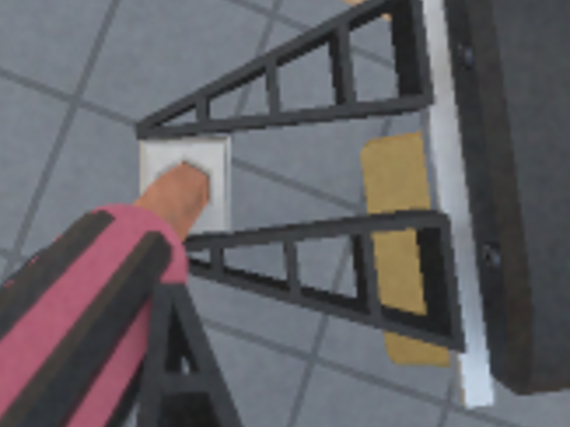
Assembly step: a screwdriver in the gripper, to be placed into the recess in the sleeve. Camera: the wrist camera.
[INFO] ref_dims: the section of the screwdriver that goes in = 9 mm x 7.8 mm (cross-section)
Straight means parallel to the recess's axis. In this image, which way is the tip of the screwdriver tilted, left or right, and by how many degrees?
Right, 9 degrees
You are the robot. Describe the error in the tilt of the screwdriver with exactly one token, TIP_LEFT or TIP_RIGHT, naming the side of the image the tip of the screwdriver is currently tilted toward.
TIP_RIGHT
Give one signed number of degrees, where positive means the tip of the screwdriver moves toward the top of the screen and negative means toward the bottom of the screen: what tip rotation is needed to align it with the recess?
-12
